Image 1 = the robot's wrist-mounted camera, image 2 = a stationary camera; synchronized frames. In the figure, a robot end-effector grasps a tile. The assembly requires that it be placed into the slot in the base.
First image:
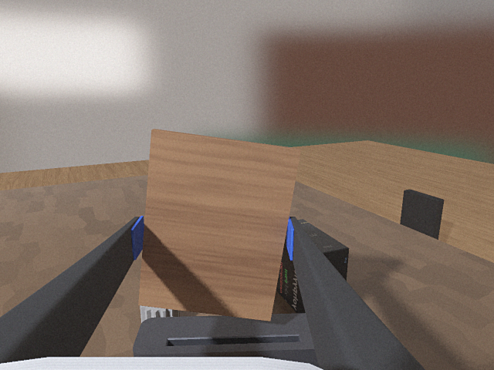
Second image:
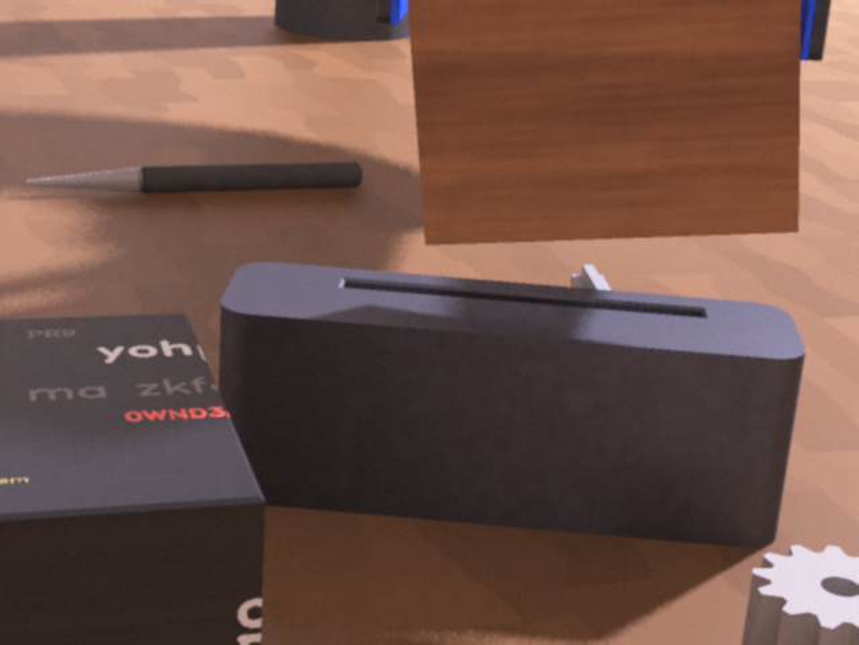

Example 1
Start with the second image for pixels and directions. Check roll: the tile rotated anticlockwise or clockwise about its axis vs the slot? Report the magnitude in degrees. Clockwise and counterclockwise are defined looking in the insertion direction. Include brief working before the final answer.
Across its lower end, its midline runs from (426, 242) to (797, 229)
Matched to the slot, that would run from (425, 244) to (796, 226)
So it's rolled about 3° clockwise
So: 3 deg clockwise
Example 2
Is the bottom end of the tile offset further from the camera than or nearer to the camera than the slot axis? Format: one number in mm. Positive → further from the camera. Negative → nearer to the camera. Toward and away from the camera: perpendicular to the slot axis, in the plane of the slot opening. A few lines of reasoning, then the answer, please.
The second image: lower end at (609, 235), slot at (522, 297)
The first image: lower end at (205, 311), slot at (233, 340)
Let g be the gap along the axis, d the offset away from the second image's camera, and s the offset to the right in the second image
s ≈ 15.3 mm
In the second image it looks 13.1 mm out along the axis: 0.94 g + 0.33 d - 0.01 s = 13.1
In the first image it looks 14.5 mm out along the axis: 0.79 g - 0.62 d + 0.02 s = 14.5
Solving: g = 15.3 mm, d = -3.4 mm
So: -3.4
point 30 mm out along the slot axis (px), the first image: (233, 290)
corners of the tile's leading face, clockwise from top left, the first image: (140, 300), (269, 316), (270, 321), (138, 305)
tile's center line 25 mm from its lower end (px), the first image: (210, 268)
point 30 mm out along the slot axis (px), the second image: (536, 147)
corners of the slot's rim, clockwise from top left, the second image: (344, 278), (701, 308), (704, 316), (342, 286)
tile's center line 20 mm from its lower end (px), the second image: (606, 132)
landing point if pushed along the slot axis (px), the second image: (600, 311)
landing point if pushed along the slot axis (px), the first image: (205, 335)
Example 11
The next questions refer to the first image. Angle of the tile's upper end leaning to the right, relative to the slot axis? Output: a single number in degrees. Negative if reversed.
+8
